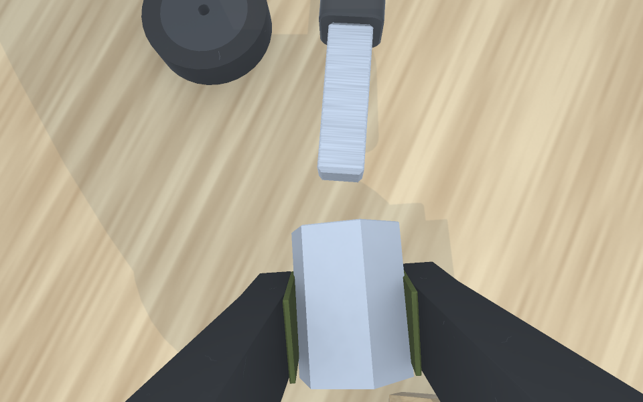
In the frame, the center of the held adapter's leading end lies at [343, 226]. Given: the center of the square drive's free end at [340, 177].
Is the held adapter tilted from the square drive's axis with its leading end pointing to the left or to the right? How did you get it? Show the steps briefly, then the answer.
Leading end at [343, 226]
30 mm back along its center line: [351, 338]
If it were straight, that would be at [335, 338]
The difference has a component of 16.2 px to the right
At about 3.76 px/mm, that's 16.2 / 3.76 = 4.3 mm
Its rear end leans asin(4.3 / 30) = 8° that way, so its leading end points to the left
Final answer: Left
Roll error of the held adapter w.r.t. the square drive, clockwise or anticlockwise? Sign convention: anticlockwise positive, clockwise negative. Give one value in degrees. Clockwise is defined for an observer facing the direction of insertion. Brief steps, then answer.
Across its leading end, its midline runs from [294, 231] to [395, 221]
Matched to the square drive, that would run from [291, 230] to [395, 223]
So it's rolled about 15° anticlockwise
Final answer: 15
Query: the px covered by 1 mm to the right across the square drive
3.6
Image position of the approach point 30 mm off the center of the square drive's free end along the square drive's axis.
[332, 285]
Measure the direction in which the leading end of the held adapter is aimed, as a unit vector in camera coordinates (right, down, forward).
[-0.07, -0.98, 0.18]
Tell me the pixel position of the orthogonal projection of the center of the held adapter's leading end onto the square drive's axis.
[336, 226]
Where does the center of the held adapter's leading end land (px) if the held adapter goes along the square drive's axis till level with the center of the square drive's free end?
[346, 178]
